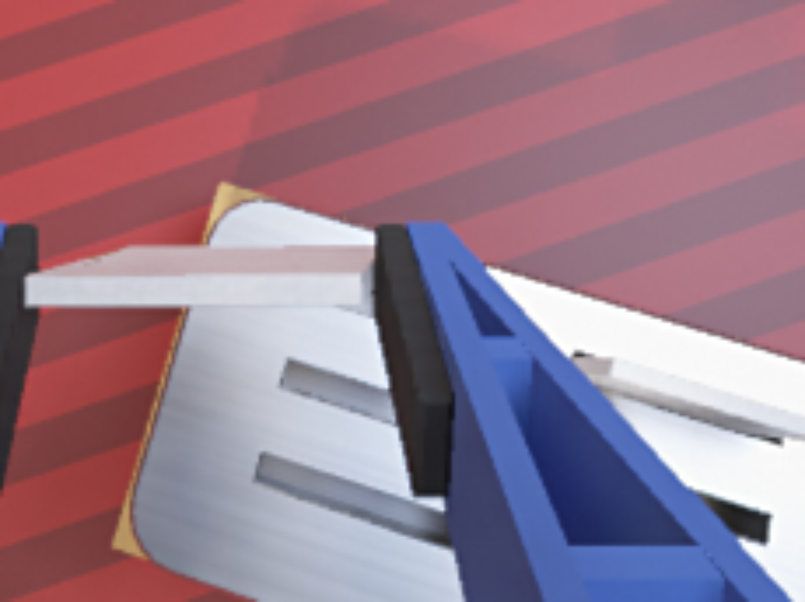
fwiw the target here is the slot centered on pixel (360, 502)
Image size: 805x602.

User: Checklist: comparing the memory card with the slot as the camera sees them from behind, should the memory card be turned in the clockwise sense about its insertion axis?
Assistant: Yes
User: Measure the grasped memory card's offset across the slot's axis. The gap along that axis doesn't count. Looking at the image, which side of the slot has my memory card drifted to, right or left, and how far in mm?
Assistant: Left, 10.9 mm
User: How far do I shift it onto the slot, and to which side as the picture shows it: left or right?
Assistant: 10.9 mm to the right
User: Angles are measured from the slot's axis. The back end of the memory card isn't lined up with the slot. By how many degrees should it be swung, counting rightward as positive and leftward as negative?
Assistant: +7°
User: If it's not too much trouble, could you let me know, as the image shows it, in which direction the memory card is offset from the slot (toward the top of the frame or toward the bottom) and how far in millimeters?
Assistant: Toward the top of the frame, 24.8 mm
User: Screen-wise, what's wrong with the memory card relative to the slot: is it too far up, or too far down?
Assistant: It's too far up on the screen.
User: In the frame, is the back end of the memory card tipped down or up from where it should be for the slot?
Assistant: down
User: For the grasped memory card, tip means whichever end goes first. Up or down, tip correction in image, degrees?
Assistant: Down 8°
